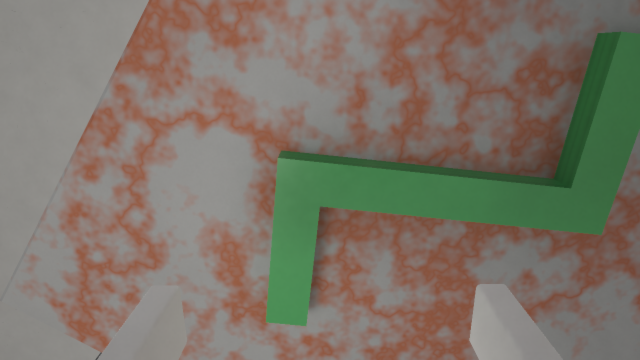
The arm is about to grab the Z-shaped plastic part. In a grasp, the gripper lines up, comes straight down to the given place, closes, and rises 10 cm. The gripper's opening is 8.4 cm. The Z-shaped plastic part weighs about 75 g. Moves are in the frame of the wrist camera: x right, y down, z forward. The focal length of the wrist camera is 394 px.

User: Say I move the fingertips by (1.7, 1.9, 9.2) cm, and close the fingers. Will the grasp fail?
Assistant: Yes
